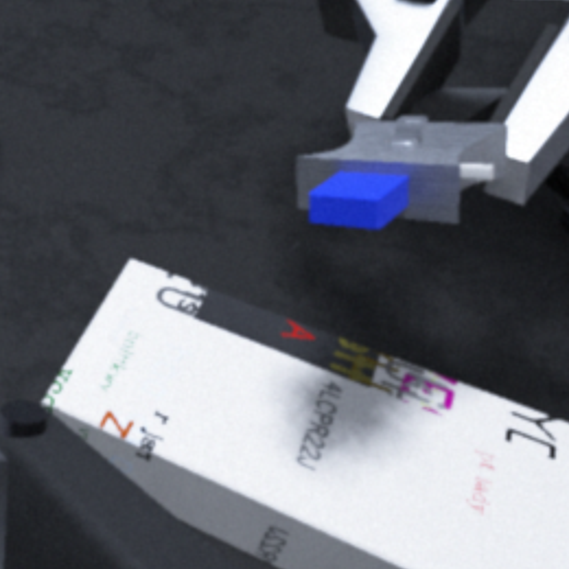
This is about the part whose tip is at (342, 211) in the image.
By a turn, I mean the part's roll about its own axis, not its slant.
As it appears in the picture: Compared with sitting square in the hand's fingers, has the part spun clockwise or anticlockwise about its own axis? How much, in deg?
anticlockwise, 16°

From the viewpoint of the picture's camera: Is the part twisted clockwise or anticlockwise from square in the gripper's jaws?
anticlockwise

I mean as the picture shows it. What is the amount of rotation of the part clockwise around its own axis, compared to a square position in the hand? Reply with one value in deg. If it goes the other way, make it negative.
-16
